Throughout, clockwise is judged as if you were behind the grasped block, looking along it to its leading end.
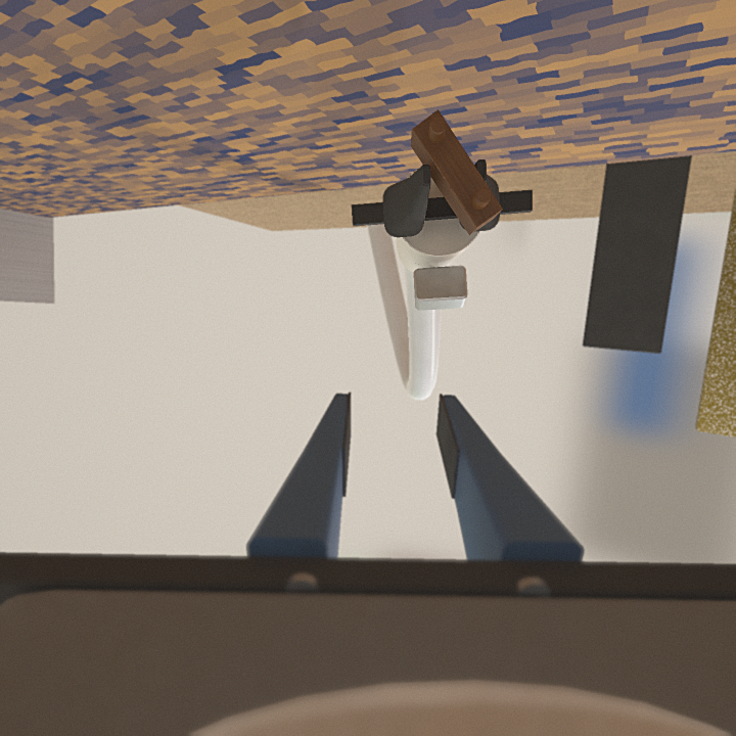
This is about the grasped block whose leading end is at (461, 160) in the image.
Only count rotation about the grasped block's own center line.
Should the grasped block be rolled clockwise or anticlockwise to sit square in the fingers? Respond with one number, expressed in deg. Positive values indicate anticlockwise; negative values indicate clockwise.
31
